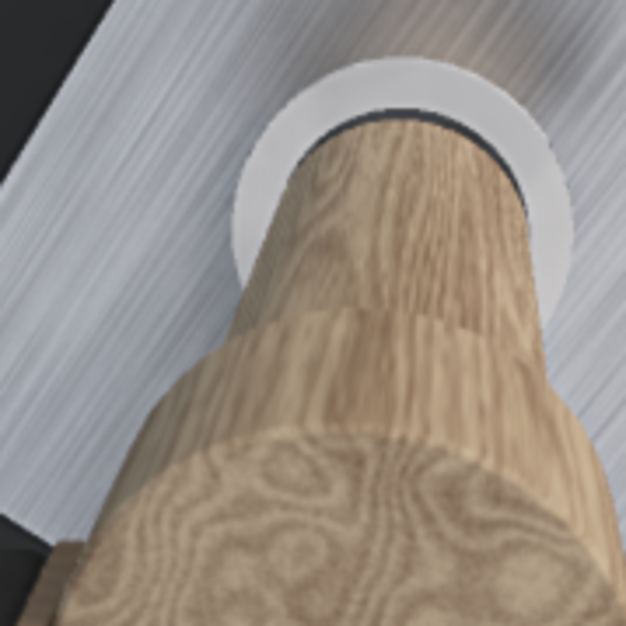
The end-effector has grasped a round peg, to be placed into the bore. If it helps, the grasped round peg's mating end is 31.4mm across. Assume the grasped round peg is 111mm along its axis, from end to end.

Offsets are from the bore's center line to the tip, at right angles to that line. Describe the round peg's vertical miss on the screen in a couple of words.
Too far up

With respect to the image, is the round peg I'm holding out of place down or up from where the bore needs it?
up

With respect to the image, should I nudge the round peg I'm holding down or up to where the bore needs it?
down
